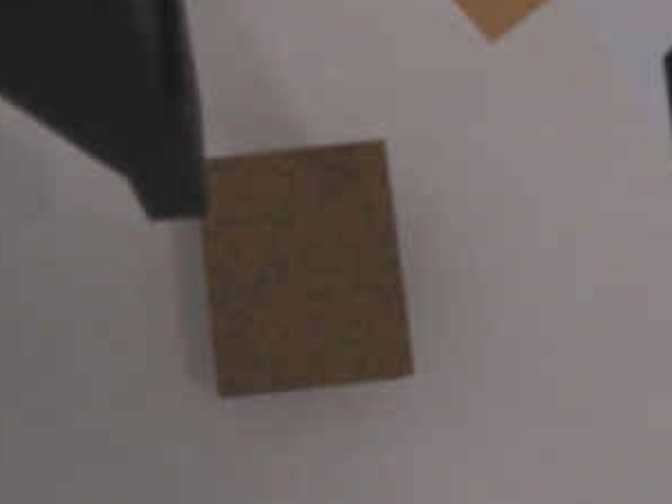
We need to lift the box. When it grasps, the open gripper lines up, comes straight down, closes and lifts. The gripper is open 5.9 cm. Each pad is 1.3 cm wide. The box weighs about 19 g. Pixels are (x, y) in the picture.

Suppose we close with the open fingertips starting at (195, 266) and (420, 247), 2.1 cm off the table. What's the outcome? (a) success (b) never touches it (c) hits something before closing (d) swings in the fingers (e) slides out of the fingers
a
